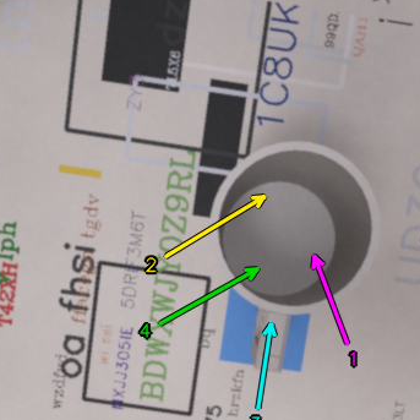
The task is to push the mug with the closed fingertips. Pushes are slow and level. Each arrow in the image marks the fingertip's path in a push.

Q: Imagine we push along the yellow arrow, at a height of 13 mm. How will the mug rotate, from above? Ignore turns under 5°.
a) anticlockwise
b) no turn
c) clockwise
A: c
